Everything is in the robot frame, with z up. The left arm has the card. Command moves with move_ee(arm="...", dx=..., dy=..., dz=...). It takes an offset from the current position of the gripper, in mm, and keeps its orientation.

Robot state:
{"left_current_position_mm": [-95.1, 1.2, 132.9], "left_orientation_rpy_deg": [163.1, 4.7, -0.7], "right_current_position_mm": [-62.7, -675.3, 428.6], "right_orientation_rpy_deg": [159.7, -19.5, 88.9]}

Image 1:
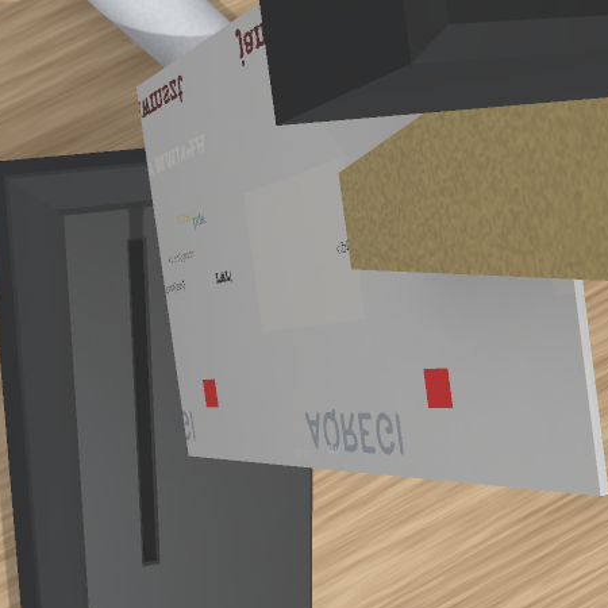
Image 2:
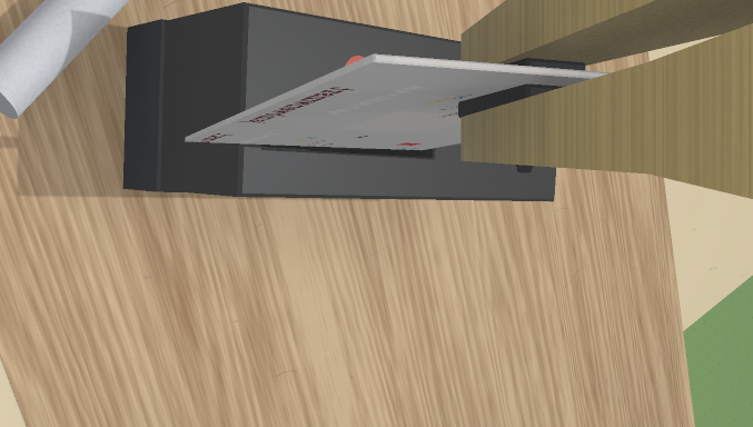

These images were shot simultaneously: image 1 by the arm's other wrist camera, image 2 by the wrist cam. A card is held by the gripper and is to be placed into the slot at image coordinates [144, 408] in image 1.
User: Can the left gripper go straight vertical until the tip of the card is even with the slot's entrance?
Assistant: move_ee(arm="left", dx=0.0, dy=0.0, dz=-13.9)
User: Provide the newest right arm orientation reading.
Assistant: [159.7, -19.5, 88.9]
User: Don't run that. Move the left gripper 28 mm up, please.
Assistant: move_ee(arm="left", dx=0.0, dy=0.0, dz=28.0)
